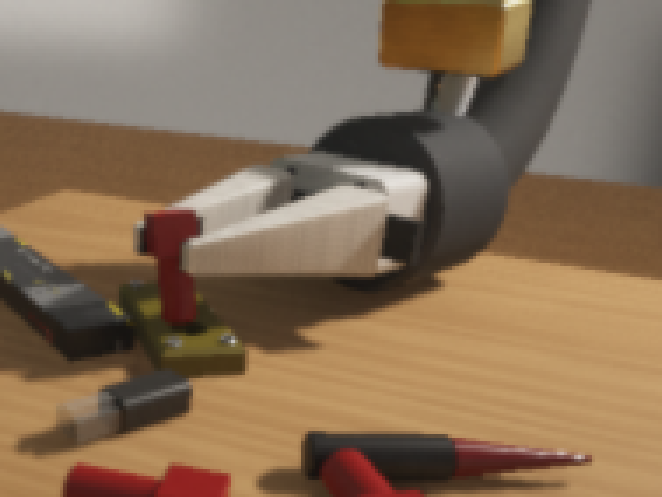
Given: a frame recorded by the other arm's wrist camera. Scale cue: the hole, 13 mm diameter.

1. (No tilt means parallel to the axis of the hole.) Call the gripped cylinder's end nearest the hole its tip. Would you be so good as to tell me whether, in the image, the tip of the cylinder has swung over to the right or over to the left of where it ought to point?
It has swung 9° over to the right.
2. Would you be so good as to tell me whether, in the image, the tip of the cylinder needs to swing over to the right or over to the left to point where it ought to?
It needs to swing 9° over to the left.
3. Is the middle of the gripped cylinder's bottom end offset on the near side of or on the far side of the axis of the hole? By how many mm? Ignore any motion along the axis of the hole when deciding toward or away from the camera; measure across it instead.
Can't tell exactly from this view: somewhere between 9.0 mm to the near side and 5.0 mm to the far side. A closer look or another angle would help.
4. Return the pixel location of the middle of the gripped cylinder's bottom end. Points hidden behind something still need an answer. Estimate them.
(179, 320)
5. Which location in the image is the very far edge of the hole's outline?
(189, 321)
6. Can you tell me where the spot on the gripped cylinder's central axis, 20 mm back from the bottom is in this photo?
(174, 263)
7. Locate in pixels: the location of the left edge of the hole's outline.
(170, 327)
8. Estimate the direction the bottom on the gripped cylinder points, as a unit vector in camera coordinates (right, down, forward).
[0.10, 0.96, 0.24]
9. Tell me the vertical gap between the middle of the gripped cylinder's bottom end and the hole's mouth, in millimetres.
3.1
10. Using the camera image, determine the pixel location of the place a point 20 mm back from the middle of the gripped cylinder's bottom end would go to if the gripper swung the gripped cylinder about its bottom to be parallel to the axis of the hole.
(183, 265)
